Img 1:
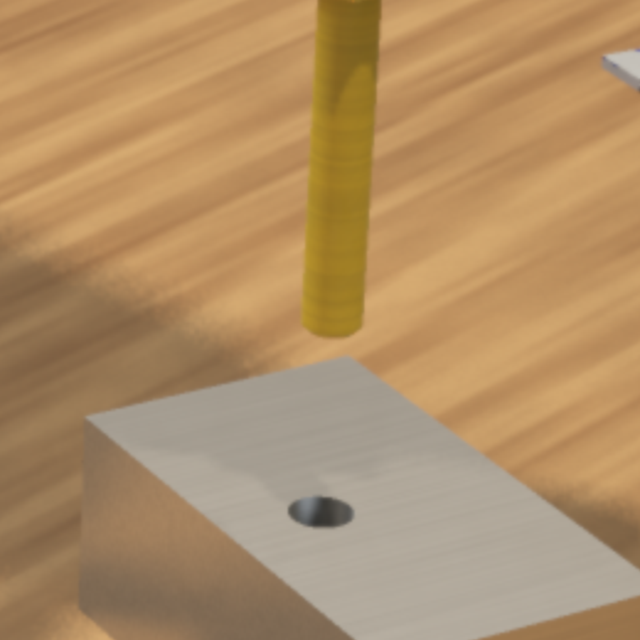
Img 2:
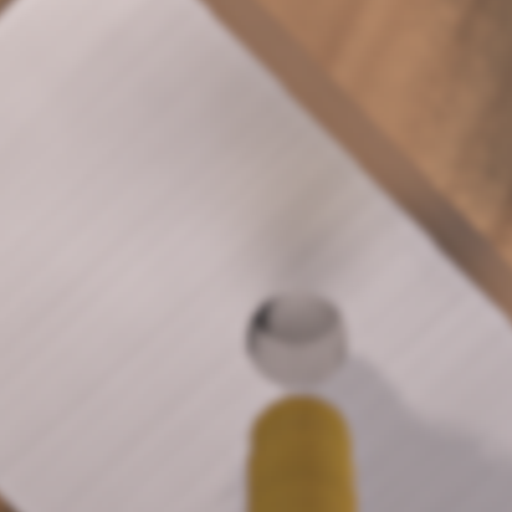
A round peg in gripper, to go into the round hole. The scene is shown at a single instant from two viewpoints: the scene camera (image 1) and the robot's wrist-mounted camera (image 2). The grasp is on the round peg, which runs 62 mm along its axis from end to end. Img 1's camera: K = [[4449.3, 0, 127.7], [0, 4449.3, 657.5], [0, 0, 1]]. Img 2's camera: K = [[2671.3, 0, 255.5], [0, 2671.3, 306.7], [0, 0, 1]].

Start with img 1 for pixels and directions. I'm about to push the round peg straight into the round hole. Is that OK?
Yes. It's lined up and straight, so push it straight in.
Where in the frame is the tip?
(331,328)
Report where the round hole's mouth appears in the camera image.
(321,512)
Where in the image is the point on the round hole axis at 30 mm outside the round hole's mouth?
(335,288)
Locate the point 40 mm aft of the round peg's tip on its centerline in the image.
(349,12)
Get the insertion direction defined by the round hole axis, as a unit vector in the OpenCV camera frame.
[-0.03, 0.87, 0.50]
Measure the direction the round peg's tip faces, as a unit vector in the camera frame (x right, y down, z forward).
[-0.03, 0.87, 0.50]
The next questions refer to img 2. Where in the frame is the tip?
(299,440)
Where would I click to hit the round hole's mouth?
(297,340)
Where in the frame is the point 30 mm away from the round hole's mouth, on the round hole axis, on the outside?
(298,463)
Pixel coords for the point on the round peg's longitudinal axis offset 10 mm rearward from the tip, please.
(301,487)
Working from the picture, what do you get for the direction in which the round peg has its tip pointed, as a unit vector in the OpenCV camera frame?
[0.01, -0.27, 0.96]
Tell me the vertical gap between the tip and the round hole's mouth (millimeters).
24.8 mm
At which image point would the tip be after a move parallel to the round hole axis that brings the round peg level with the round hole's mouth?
(298,340)
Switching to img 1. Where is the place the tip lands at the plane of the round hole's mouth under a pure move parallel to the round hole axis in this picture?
(320,512)
